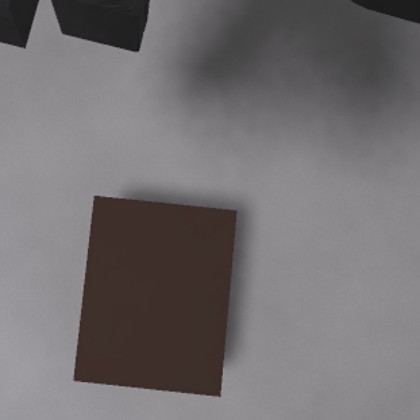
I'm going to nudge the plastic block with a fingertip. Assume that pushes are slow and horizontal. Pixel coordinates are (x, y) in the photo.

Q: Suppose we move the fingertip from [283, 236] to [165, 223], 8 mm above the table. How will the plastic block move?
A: It slides, and turns counterclockwise by about 35° (seen from above).

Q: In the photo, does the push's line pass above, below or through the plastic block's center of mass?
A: Above it

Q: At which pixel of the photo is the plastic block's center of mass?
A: [152, 295]
